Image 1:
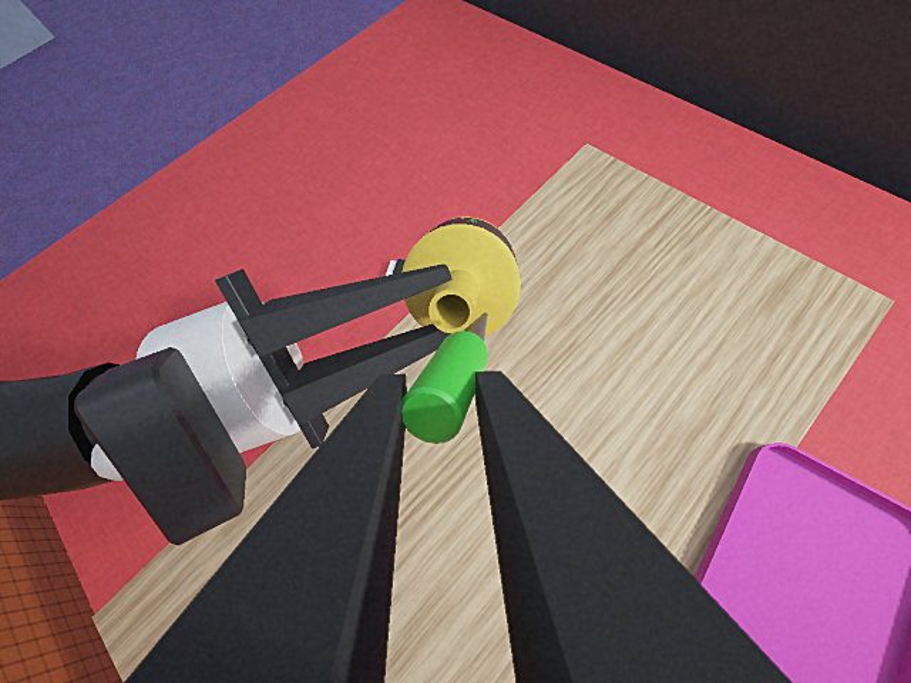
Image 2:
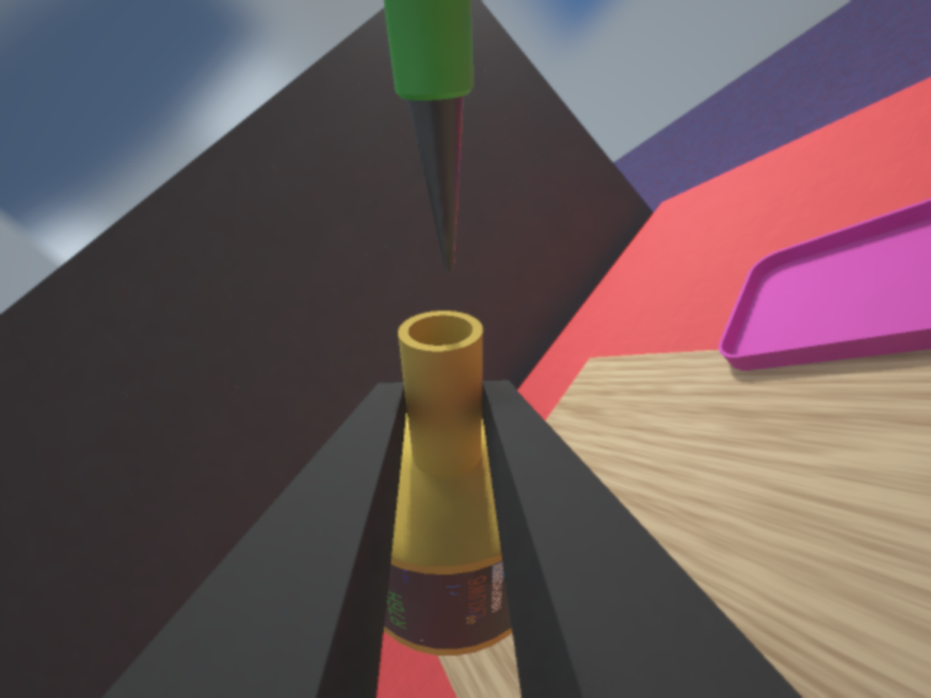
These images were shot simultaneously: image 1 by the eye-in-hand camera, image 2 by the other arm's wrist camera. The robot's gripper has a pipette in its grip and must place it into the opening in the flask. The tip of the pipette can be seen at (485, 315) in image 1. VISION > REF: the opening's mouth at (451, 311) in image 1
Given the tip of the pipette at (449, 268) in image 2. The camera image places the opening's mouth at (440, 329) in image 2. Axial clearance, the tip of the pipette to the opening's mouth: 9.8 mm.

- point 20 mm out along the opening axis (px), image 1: (446, 327)
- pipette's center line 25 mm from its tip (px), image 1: (473, 337)
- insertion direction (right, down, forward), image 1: [0.09, -0.37, 0.92]
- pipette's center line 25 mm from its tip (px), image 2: (441, 166)
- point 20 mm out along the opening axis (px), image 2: (436, 246)
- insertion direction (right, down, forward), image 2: [0.02, 0.86, 0.51]
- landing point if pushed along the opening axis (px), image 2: (450, 303)
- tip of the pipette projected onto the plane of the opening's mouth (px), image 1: (485, 307)

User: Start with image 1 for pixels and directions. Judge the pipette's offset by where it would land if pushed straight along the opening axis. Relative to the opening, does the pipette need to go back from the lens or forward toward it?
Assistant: Back from the lens, 5 mm.

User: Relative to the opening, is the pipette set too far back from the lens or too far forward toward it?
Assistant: Too far forward toward the lens, 5 mm.

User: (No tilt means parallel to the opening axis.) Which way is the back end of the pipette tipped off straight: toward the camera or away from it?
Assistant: The back end is tipped away from the camera.

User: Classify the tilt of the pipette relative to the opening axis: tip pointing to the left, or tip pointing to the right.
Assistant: right

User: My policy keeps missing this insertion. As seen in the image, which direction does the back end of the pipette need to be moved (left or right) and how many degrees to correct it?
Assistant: Right, 8 degrees

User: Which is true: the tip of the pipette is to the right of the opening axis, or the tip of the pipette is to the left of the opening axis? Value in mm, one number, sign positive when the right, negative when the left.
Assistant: +14

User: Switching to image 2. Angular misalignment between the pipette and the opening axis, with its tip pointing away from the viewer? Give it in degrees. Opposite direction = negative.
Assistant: +8

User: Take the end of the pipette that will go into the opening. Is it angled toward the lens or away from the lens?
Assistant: Away from the lens
